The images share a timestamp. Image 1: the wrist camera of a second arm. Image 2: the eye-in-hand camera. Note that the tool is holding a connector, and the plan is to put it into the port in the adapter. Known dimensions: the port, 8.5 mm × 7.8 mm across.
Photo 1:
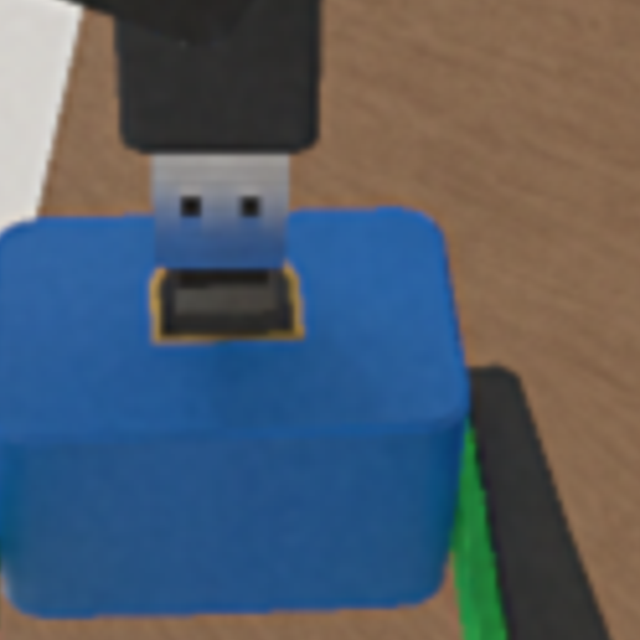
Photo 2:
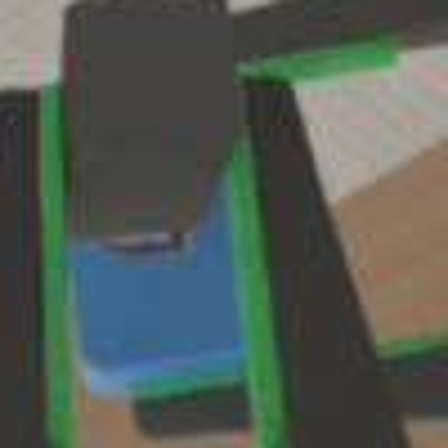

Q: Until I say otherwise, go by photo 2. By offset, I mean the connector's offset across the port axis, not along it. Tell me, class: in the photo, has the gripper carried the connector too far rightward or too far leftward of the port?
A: It has carried it too far leftward.
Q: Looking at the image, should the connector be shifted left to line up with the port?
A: No
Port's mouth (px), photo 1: [225, 290]
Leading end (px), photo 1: [222, 227]
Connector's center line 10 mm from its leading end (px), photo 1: [220, 111]
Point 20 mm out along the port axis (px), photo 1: [225, 48]
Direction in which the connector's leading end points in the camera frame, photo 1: [0.03, 0.73, 0.68]
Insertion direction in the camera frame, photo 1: [0.03, 0.76, 0.65]
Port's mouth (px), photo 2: [138, 210]
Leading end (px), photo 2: [125, 203]
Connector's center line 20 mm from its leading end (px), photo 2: [136, 151]
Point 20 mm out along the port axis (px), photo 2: [140, 159]
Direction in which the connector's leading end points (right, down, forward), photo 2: [-0.03, 0.42, 0.91]
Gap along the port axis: 4.5 mm
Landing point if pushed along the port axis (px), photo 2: [125, 213]
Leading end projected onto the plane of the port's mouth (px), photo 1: [222, 276]
